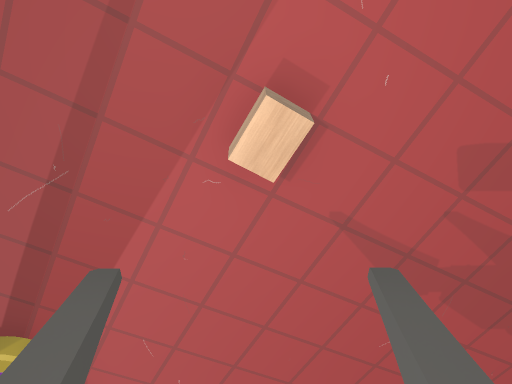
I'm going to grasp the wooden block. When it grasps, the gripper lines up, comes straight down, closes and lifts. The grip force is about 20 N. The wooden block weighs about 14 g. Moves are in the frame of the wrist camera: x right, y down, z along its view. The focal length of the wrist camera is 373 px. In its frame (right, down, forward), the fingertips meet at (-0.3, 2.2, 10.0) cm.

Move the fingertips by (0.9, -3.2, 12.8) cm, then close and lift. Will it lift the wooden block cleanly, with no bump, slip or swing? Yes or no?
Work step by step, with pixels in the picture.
Open fingertips: (212, 175) and (320, 175)
Their height above the table: 1.1 cm
Way in: clear.
The fingers overlap it by 0.6 cm from their tips.
They meet a corner or a slope.
That's too steep for friction to hold.
Answer: No
